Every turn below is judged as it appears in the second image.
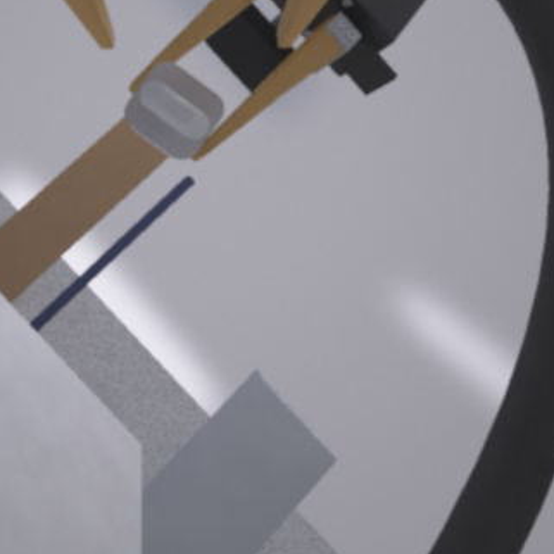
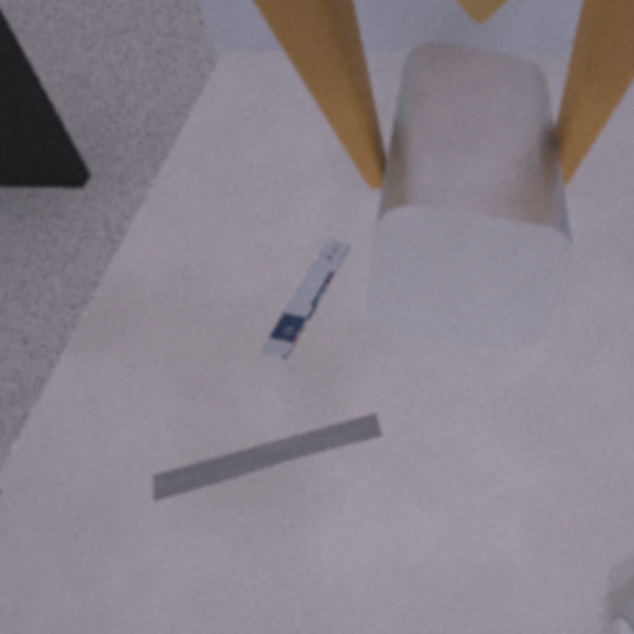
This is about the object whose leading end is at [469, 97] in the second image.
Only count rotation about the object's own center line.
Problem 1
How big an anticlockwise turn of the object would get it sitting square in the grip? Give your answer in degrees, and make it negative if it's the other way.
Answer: +11
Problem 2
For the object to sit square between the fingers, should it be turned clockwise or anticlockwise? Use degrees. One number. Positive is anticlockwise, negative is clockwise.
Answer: +11
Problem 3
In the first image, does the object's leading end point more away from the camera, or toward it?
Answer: toward
